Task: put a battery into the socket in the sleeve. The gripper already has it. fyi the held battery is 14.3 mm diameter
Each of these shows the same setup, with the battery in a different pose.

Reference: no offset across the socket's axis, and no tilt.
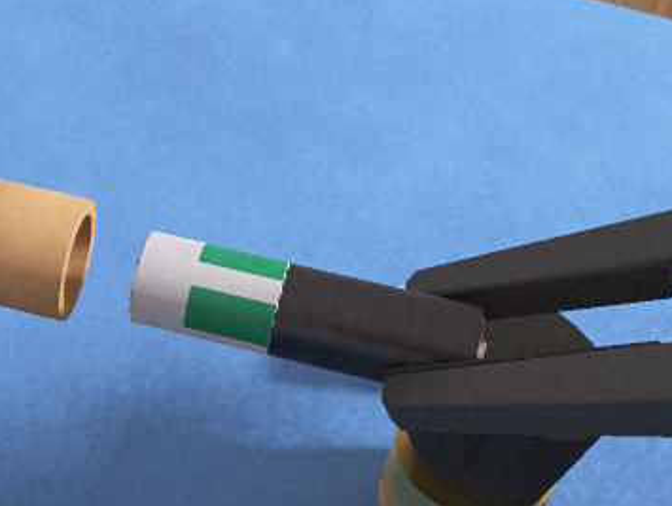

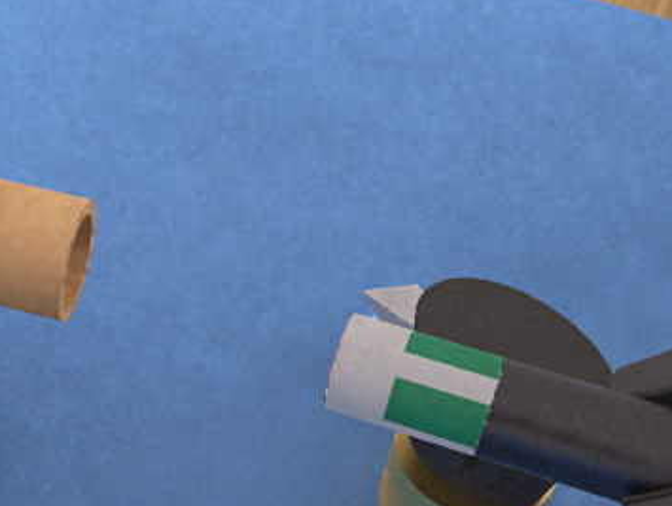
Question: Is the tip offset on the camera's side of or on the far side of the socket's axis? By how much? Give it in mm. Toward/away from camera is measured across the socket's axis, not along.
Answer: Camera's side, 7 mm
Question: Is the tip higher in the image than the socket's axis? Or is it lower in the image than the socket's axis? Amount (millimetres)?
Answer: Lower, 5 mm
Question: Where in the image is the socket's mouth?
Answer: (77, 261)

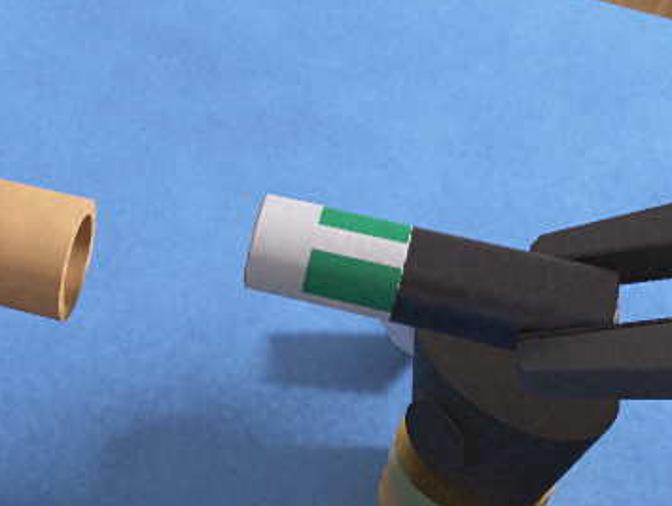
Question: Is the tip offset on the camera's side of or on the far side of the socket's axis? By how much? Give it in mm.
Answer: Camera's side, 3 mm
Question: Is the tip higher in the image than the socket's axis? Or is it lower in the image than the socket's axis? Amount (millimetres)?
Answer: Higher, 9 mm
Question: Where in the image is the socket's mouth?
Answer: (77, 261)

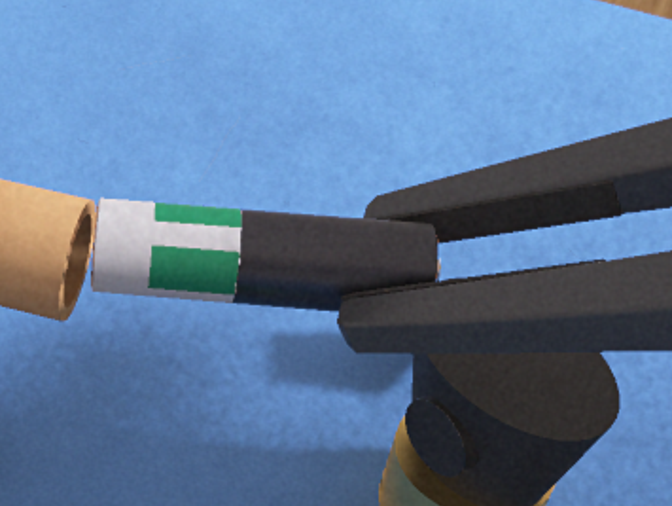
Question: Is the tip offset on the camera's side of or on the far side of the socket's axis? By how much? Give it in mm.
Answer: Camera's side, 3 mm
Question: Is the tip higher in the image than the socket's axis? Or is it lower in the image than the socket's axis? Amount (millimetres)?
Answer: Higher, 3 mm
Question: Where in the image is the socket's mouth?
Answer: (77, 261)

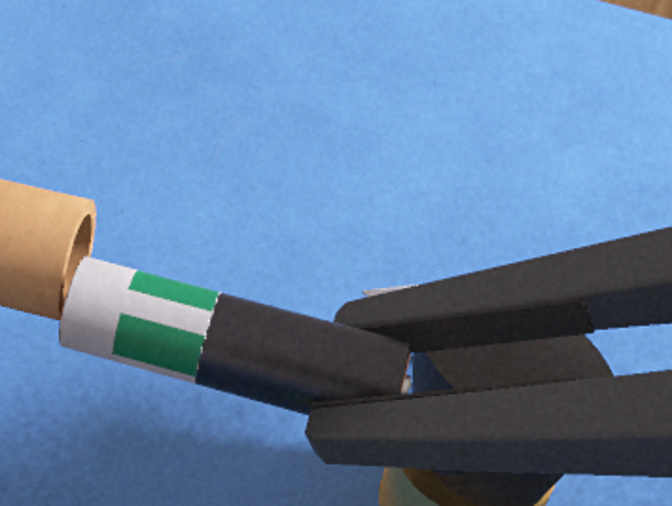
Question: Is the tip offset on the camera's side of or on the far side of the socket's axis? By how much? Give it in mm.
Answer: Camera's side, 3 mm
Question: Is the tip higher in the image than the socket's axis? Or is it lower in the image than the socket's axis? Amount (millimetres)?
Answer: Lower, 6 mm
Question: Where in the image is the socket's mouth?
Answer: (77, 261)

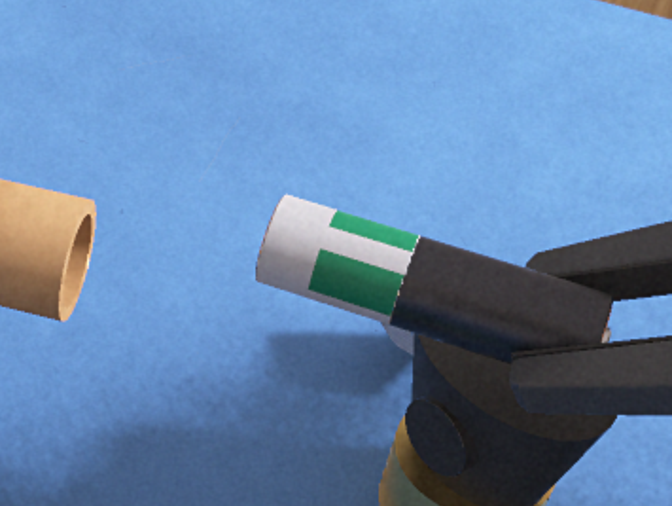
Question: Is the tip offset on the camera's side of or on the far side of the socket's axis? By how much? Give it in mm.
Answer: Far side, 9 mm
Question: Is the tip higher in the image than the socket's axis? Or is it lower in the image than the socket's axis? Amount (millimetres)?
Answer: Higher, 10 mm
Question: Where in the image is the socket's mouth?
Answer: (77, 261)
